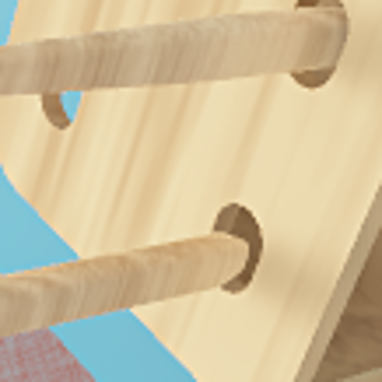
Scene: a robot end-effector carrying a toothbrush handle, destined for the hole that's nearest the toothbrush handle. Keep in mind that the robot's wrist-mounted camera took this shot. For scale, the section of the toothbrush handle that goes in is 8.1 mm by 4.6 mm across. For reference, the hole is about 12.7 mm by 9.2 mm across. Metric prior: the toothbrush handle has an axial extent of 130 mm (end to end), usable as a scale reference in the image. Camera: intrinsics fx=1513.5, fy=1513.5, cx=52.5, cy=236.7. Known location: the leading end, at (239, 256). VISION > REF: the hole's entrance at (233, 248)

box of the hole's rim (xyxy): [205, 203, 262, 293]
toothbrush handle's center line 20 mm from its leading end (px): (121, 281)
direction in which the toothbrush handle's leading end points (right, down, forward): [0.80, -0.15, 0.58]
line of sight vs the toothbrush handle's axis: 48°

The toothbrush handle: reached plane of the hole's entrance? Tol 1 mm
yes
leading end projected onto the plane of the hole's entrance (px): (240, 255)

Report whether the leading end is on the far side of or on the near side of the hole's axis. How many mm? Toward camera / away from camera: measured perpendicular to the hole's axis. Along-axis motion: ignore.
1 mm to the near side
